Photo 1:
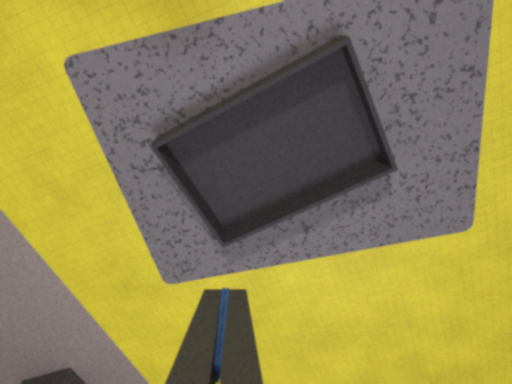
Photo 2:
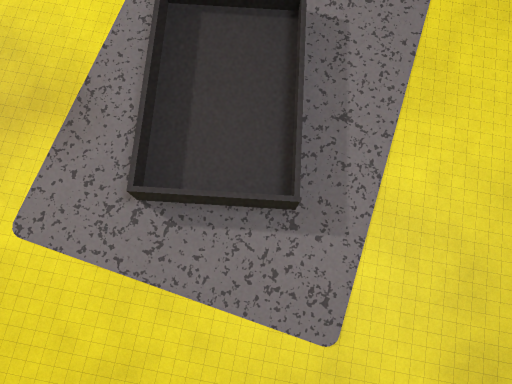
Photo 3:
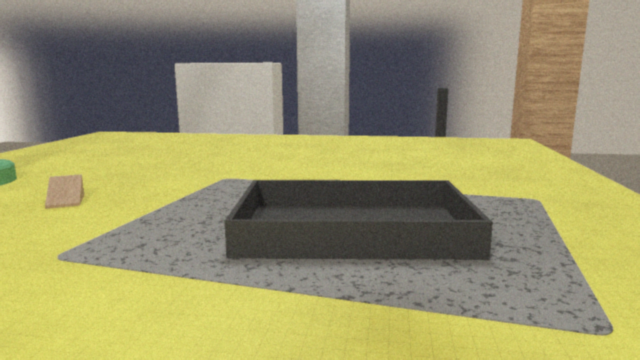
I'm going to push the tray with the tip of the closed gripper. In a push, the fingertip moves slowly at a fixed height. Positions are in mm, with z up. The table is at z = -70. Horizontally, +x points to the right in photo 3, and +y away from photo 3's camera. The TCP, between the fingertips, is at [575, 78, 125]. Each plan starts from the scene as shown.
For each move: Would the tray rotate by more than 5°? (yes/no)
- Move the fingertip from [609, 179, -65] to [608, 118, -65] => yes
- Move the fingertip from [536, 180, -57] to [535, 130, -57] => yes
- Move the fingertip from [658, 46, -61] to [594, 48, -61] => yes
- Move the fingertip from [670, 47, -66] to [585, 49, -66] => yes
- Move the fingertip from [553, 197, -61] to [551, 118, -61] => no
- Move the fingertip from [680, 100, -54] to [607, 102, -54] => no
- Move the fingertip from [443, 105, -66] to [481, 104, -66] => no
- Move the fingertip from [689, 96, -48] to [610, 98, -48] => no
